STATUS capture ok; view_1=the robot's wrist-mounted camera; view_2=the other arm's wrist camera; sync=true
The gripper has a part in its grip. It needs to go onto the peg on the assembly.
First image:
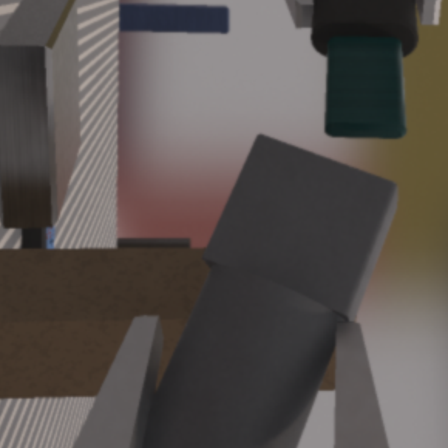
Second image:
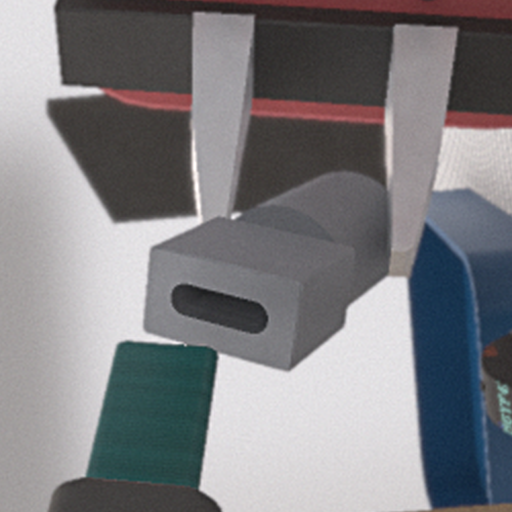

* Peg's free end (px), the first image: (365, 134)
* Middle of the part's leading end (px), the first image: (329, 170)
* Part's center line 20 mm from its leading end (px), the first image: (275, 300)
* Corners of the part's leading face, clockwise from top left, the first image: (257, 131), (398, 182), (397, 207), (267, 158)
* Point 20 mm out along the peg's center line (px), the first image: (366, 238)
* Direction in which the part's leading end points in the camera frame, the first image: [0.38, -0.85, 0.36]
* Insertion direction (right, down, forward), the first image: [0.04, -0.64, 0.77]
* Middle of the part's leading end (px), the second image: (218, 308)
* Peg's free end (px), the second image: (167, 347)
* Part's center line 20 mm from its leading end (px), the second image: (281, 270)
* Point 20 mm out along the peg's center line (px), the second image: (189, 237)
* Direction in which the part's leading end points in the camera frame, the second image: [-0.43, 0.19, -0.88]
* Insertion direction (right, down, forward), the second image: [-0.10, 0.64, -0.76]
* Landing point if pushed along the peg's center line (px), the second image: (211, 352)
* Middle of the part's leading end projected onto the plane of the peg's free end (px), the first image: (330, 134)
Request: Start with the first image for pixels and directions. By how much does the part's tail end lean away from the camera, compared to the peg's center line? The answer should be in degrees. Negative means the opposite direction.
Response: 26.5
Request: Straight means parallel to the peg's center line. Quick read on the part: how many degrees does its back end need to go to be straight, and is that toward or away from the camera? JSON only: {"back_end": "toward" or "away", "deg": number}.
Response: {"back_end": "toward", "deg": 26.5}
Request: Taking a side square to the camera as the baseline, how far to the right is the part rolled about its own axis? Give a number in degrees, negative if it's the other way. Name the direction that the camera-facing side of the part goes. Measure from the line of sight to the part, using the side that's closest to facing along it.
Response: -10.1
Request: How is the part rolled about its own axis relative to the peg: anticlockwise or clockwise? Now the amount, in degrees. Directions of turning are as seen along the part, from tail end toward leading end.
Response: Clockwise, 1.5 deg
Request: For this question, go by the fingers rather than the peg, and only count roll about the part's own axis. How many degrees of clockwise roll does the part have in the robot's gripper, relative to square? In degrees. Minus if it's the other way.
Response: -3.2
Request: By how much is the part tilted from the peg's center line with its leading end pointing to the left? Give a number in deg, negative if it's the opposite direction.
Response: -20.6
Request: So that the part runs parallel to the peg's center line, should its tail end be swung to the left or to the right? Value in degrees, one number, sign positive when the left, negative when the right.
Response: -20.6
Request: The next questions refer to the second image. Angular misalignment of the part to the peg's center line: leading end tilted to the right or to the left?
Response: Left
